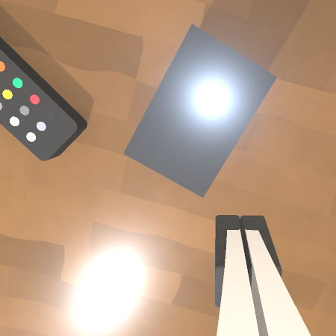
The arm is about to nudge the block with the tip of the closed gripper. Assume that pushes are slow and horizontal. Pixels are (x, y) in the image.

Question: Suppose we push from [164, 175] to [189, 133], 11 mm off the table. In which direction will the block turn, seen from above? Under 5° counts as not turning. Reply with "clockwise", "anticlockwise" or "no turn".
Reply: no turn
